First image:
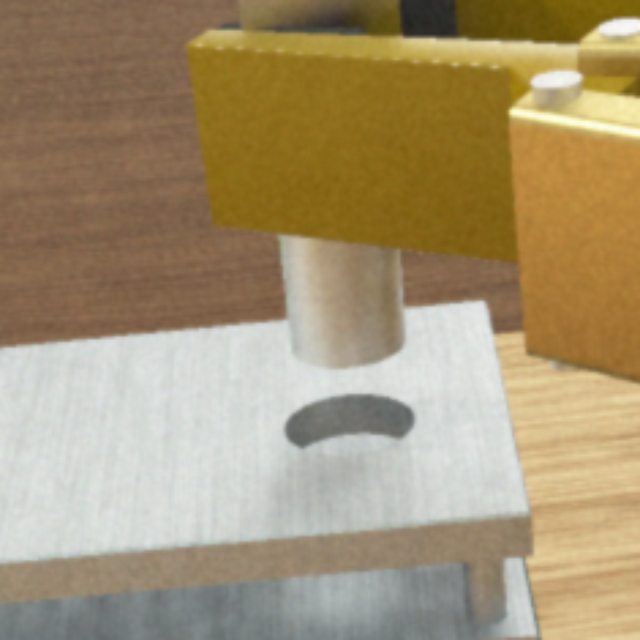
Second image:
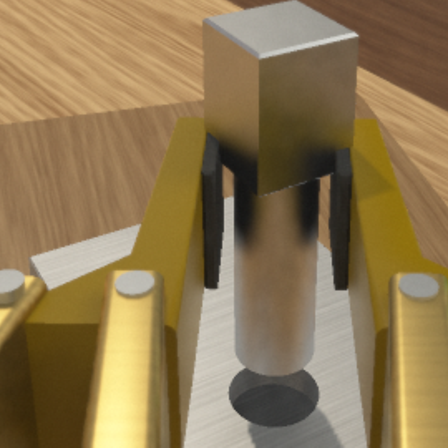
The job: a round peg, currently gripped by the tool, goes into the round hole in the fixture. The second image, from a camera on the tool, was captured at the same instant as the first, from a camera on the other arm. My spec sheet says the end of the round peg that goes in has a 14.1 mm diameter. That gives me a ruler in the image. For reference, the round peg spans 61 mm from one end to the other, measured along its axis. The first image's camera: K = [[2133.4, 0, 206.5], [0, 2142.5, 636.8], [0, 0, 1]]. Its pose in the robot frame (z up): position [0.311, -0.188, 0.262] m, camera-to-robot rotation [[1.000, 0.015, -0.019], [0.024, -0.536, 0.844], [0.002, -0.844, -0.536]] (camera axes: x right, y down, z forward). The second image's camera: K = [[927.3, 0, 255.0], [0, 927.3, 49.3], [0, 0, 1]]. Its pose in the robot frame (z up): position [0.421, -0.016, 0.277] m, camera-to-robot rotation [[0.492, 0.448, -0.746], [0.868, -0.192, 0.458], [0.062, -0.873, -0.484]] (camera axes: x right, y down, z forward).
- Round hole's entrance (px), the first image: (349, 423)
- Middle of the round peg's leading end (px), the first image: (348, 343)
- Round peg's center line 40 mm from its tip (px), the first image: (319, 18)
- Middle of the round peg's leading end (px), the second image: (274, 347)
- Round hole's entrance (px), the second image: (273, 392)
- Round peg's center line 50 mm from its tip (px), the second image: (278, 93)
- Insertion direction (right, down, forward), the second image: [0.00, 0.92, 0.39]
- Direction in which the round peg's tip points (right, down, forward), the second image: [0.00, 0.92, 0.39]
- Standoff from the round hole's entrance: 11.1 mm
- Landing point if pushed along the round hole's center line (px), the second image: (273, 396)
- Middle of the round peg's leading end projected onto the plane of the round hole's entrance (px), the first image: (355, 424)
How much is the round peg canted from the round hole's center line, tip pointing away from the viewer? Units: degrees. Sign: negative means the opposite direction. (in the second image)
0
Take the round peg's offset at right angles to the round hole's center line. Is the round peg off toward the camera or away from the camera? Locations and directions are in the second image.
toward the camera
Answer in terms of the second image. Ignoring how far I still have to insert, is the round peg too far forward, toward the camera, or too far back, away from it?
It's too far forward.
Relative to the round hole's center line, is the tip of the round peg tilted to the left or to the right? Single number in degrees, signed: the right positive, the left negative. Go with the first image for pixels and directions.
0
